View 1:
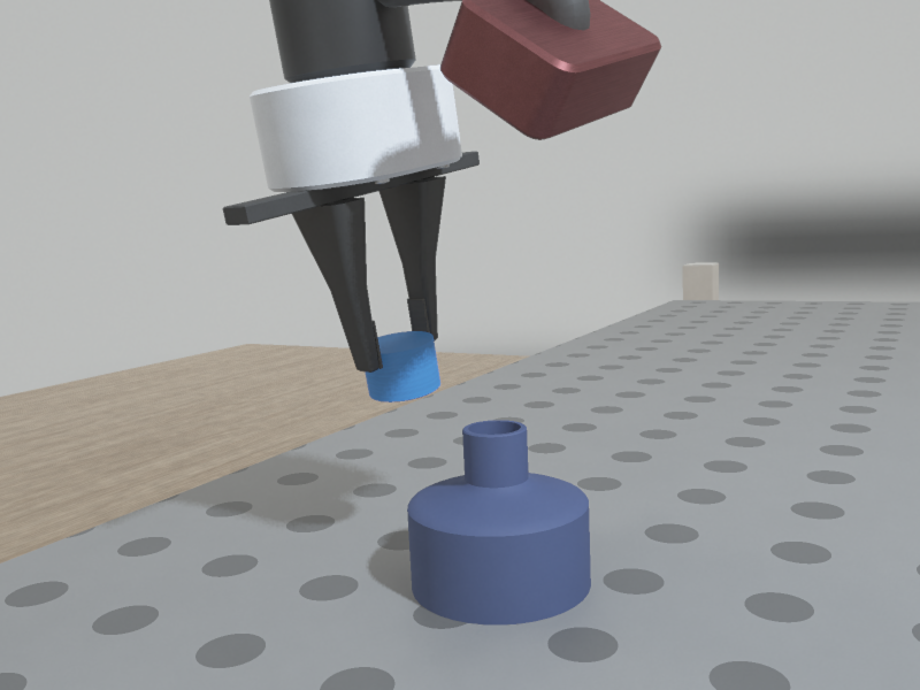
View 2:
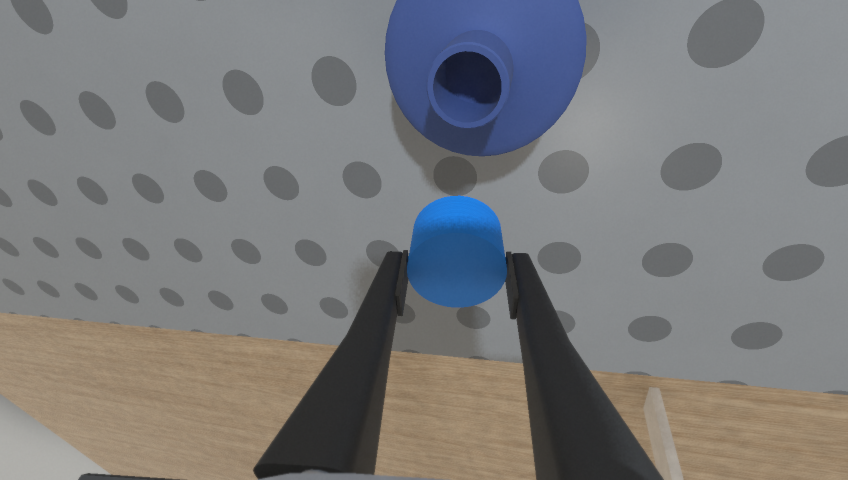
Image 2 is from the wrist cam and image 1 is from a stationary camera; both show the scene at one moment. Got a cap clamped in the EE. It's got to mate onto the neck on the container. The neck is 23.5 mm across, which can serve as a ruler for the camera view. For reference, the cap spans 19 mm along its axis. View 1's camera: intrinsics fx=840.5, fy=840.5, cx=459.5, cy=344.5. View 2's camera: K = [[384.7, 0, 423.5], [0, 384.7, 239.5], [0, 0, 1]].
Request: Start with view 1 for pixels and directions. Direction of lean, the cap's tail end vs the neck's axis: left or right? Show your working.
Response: Leading end at (405, 389)
10 mm back along its center line: (400, 365)
If it were straight, that would be at (403, 364)
The difference has a component of 2.5 px left
At about 2.57 px/mm, that's 2.5 / 2.57 = 1.0 mm
Its tail end leans asin(1.0 / 10) = 6° that way, so its leading end points right
Answer: Left

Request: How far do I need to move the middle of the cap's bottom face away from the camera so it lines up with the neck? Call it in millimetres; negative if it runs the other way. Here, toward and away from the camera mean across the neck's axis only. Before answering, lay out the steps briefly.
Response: View 1: leading end at (405, 389), neck at (494, 427)
View 2: leading end at (456, 233), neck at (466, 88)
Let g be the gap along the axis, d the offset away from view 1's camera, and s the offset to the right in view 1
s ≈ -33.0 mm
In view 1 it looks 16.3 mm out along the axis: 0.97 g + 0.25 d + 0.01 s = 16.3
In view 2 it looks 39.6 mm out along the axis: 0.3 g + 0.86 d - 0.4 s = 39.6
Solving: g = 10.1 mm, d = 27.2 mm
Answer: -27.2

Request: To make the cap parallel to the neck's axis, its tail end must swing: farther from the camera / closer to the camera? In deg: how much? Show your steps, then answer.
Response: If it were straight, the cap would be seen about 79° from end-on
It's seen about 71° from end-on
Its tail end leans 79 - 71 = 8° closer to the camera, so its leading end points farther from the camera
Answer: 8° farther

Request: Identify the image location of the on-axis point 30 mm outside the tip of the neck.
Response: (491, 346)

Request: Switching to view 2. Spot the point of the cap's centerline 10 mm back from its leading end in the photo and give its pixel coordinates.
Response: (456, 252)

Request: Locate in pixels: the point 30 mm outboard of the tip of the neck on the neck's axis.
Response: (446, 128)

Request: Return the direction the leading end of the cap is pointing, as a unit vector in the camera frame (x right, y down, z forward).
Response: [0.07, -0.60, 0.80]

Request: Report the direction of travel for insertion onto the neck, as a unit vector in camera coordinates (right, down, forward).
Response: [0.24, -0.59, 0.77]

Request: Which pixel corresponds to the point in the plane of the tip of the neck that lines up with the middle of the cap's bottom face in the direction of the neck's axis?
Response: (461, 215)

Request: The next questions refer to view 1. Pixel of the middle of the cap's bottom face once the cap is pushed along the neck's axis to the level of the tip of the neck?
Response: (406, 415)
